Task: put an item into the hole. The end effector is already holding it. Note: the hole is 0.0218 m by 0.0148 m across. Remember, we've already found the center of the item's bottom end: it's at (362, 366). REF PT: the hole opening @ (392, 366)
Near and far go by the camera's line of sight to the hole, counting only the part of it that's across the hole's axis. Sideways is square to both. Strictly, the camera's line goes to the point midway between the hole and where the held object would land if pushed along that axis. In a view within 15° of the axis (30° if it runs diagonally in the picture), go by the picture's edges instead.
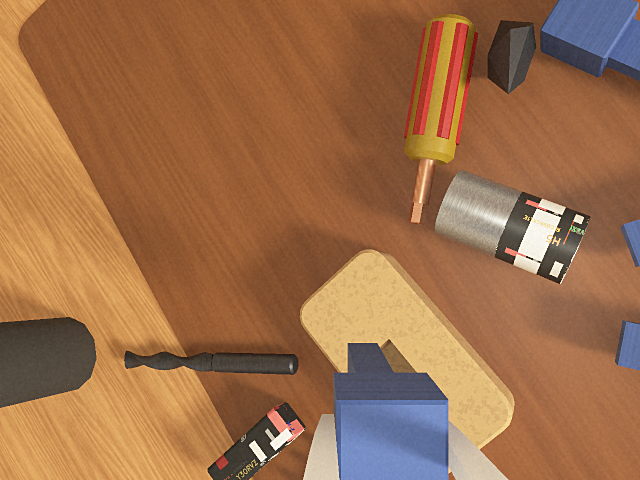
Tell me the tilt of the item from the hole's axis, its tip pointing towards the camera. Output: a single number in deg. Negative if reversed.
-16

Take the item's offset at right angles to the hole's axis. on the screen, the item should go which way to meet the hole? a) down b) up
a

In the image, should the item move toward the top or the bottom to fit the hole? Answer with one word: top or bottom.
bottom

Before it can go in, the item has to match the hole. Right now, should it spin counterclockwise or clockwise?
counterclockwise

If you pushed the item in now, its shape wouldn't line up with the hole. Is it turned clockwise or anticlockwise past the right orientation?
It's turned clockwise past it.

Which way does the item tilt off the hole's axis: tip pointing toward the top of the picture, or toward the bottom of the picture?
Up

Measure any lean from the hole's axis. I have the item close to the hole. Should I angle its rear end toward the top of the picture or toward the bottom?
Top
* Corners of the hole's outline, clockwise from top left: (366, 358), (389, 338), (419, 375), (395, 394)
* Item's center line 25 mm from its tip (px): (367, 380)
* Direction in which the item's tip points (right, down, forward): [0.00, 0.00, 1.00]
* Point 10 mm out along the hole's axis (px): (387, 369)
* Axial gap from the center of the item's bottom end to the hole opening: 44.8 mm
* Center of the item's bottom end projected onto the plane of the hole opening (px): (388, 354)
